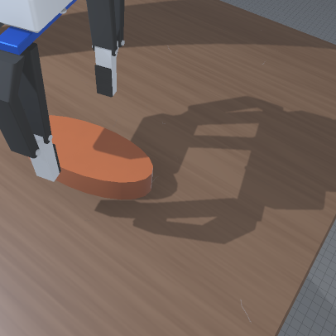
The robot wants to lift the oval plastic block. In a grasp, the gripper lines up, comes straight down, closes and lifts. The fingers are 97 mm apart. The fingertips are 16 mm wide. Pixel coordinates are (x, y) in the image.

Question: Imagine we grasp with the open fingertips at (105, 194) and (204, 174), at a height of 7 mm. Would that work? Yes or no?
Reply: No
